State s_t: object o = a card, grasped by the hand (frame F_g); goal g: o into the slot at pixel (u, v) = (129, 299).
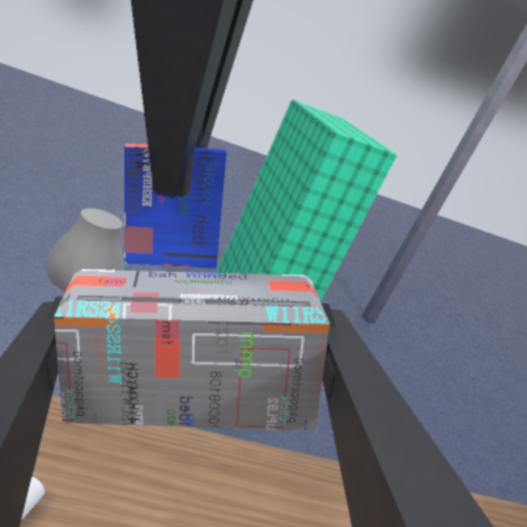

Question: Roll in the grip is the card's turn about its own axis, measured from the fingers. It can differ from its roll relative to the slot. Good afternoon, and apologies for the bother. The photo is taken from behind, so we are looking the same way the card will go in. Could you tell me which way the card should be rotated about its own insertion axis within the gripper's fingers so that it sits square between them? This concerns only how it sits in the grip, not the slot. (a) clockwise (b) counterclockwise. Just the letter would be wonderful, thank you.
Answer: a

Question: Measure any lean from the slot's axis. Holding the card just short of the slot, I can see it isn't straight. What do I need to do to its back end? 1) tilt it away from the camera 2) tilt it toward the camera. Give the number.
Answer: 1

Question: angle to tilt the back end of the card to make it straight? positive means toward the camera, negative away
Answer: -6°

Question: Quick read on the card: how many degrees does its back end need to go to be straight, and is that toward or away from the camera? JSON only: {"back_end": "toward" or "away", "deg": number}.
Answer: {"back_end": "away", "deg": 6}

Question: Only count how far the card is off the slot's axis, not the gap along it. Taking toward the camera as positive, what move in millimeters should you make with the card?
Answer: 18 mm

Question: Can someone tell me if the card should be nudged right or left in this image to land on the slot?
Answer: It should be nudged left.

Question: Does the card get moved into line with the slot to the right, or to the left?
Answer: left
